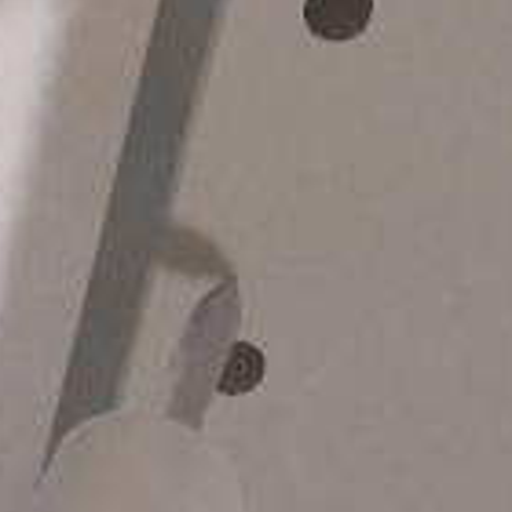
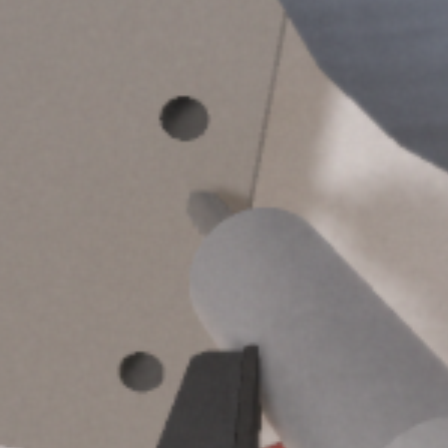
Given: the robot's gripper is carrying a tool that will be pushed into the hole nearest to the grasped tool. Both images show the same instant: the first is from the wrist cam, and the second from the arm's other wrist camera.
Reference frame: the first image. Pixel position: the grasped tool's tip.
[234, 276]

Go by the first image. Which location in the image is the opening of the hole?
[233, 367]

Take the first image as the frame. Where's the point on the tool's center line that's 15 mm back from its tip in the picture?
[184, 395]

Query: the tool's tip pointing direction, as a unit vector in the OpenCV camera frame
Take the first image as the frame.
[0.30, -0.56, 0.77]

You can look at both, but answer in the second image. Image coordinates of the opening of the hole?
[184, 118]

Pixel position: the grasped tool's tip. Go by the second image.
[192, 192]

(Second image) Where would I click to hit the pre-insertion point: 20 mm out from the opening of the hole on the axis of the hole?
[163, 211]

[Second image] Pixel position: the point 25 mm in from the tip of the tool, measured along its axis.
[259, 276]

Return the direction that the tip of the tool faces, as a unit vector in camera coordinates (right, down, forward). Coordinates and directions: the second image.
[-0.30, -0.20, 0.93]

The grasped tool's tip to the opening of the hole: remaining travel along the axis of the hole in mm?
0 mm

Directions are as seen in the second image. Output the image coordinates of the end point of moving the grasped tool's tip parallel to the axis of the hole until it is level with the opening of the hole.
[192, 191]

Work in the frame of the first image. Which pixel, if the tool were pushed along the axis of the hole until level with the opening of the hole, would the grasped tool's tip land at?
[233, 274]

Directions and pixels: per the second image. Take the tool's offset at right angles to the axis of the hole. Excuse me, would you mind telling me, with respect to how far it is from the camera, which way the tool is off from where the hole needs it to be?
Too far from the camera

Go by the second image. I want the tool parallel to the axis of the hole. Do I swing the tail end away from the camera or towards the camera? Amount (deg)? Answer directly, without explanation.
13° away

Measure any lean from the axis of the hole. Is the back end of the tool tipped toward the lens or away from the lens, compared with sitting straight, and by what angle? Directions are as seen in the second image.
Toward the lens, 13°

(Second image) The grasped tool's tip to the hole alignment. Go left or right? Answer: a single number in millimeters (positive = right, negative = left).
-2

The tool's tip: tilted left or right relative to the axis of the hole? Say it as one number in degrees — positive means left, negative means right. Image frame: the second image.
16

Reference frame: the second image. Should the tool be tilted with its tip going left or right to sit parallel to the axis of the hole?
right
